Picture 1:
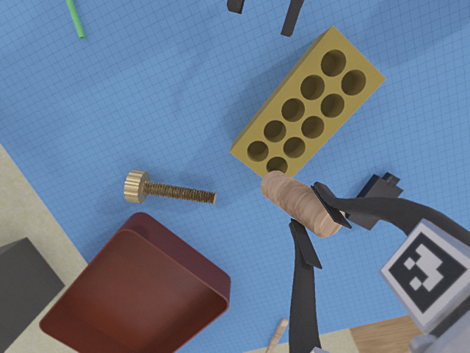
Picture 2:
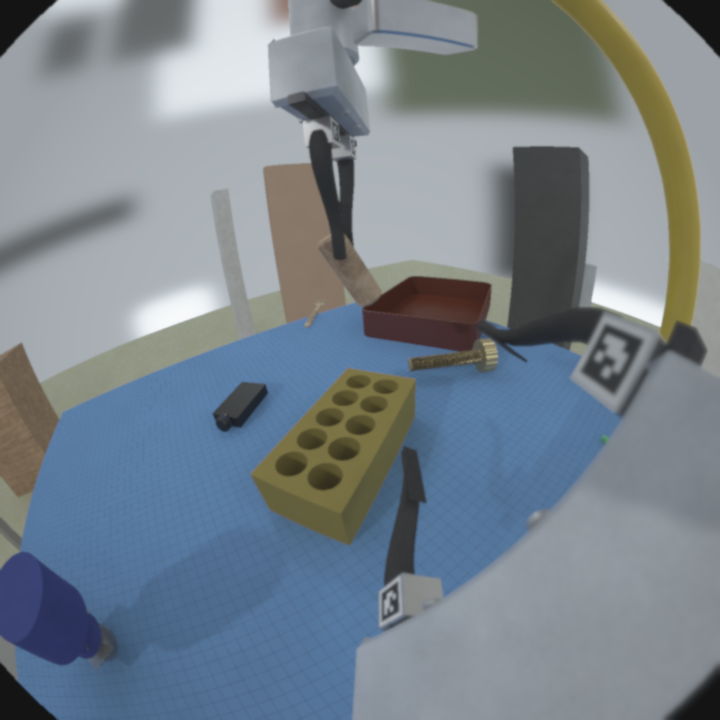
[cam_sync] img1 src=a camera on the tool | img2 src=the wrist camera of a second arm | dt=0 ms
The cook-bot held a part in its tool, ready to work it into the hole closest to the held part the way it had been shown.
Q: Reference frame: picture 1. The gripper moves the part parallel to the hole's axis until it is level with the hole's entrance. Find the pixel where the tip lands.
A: [263, 156]
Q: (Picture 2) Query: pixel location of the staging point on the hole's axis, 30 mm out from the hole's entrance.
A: [384, 354]
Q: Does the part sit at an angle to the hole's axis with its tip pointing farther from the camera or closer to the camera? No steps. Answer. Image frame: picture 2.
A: Farther
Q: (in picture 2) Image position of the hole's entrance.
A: [385, 386]
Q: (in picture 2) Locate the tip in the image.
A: [371, 299]
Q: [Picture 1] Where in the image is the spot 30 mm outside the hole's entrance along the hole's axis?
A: [259, 159]
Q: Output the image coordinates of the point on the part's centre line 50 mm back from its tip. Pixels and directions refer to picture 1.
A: [325, 217]
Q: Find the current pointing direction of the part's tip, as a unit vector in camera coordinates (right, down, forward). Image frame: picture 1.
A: [-0.43, -0.33, 0.84]
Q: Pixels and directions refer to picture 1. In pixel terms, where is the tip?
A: [271, 183]
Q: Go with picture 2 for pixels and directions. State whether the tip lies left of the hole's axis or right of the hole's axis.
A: Left
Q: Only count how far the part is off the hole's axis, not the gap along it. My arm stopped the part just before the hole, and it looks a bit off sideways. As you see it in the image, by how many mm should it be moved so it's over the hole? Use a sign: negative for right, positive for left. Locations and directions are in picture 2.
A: -7 mm
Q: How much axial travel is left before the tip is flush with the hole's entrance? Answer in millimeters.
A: 74 mm
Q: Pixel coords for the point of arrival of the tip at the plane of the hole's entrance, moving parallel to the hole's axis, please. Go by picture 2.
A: [376, 385]
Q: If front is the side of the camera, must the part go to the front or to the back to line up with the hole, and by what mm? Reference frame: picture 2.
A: To the front, 3 mm.
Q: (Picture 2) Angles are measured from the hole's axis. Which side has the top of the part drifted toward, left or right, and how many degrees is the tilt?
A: Left, 27°
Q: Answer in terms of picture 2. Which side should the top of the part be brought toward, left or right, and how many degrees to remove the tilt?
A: Right, 27°
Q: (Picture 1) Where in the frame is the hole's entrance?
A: [257, 151]
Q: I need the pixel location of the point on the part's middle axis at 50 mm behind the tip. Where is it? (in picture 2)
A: [331, 242]
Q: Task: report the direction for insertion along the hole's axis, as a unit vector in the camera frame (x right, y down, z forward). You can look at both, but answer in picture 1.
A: [0.04, -0.34, 0.94]
